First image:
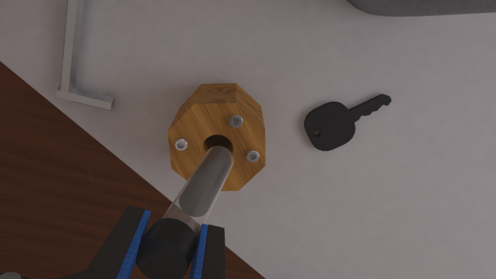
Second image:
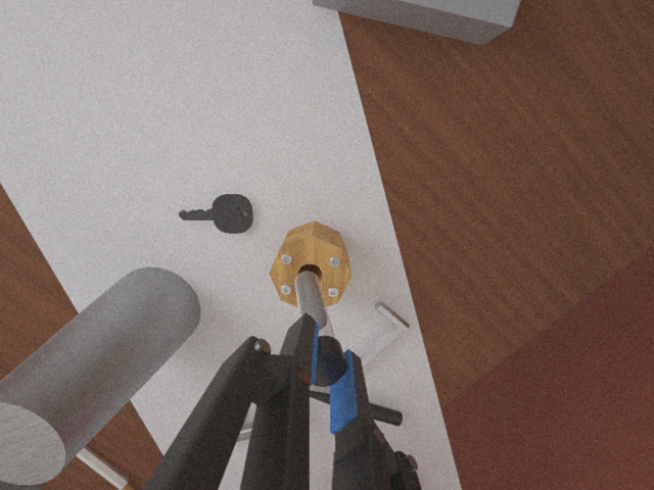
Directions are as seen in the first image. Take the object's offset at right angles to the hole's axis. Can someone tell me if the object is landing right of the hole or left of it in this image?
It's landing right of it.

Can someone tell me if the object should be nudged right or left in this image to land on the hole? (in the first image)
It should be nudged left.

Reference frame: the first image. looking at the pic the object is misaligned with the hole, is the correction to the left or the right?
to the left

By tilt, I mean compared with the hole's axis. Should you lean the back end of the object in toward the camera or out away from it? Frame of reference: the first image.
toward

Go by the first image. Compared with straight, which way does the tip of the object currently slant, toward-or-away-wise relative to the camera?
Toward the camera

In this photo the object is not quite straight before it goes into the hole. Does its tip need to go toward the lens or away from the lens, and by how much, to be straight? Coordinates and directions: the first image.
Away from the lens, 1.8°

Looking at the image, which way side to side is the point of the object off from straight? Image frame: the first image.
Right

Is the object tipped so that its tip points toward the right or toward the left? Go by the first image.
Its tip points toward the right.

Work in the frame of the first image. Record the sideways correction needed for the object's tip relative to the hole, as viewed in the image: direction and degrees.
Left, 11.1°
